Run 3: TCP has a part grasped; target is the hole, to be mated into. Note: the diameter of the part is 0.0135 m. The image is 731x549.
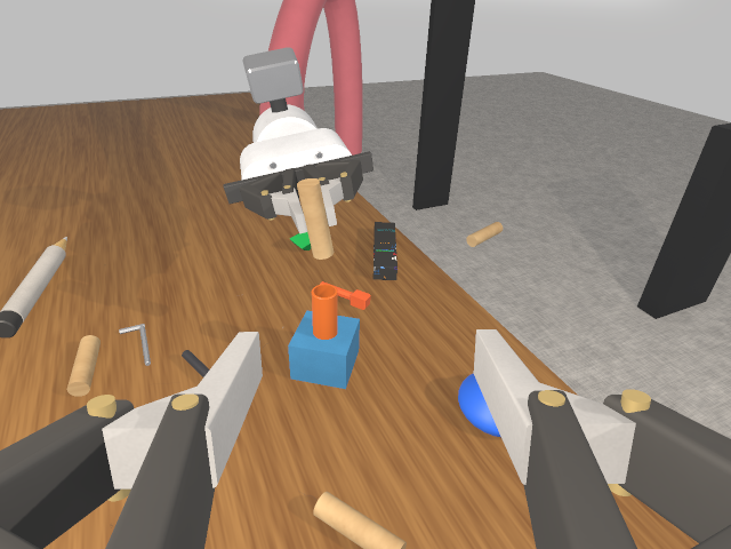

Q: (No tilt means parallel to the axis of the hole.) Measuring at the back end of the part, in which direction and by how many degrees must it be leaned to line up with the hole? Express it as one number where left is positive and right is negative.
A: -10°
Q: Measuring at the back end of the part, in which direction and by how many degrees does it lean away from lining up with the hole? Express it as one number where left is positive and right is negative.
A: +10°
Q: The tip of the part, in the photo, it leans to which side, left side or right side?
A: right
